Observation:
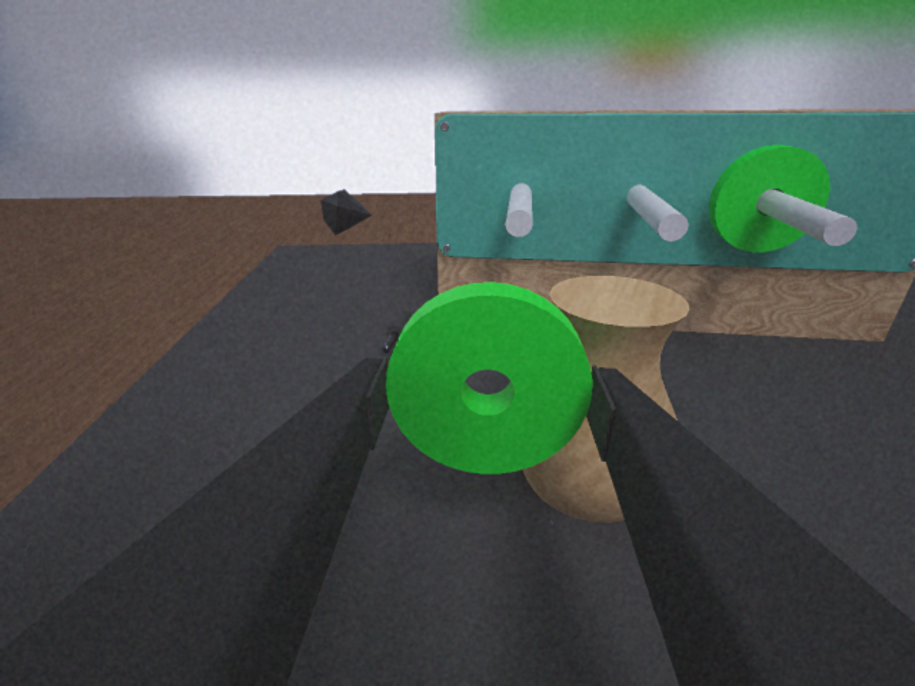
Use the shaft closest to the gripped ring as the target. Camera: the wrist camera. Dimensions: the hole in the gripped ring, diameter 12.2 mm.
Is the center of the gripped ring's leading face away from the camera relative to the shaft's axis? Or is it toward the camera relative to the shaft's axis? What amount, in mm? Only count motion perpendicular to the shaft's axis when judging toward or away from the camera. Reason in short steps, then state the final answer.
Leading end at (487, 373), shaft at (519, 223)
Gap along the axis ≈ 83.1 mm
Pushed straight on, it lands at (503, 266)
Its miss has a component of 43.8 px away from the camera
Scale that way ≈ 2.49 px/mm
Offset = 43.8 / 2.49 = 17.6 mm
=> away, 17.6 mm
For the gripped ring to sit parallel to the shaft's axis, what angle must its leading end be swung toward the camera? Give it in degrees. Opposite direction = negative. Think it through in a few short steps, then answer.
Leading end at (487, 373)
10 mm back along its center line: (487, 394)
If it were straight, that would be at (484, 396)
The difference has a component of 2.1 px toward the camera
At about 3.64 px/mm, that's 2.1 / 3.64 = 0.6 mm
Its back end leans asin(0.6 / 10) = 3° that way, so its leading end points away from the camera
=> 3
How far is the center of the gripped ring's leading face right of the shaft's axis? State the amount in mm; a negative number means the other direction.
-4.3
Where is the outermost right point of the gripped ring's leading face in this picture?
(582, 381)
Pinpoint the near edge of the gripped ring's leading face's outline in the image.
(496, 282)
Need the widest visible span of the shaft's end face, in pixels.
27 px
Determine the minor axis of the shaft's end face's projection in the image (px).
26 px
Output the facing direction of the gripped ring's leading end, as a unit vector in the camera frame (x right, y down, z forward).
[0.06, -0.42, 0.91]
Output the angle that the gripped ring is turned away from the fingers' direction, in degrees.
0°
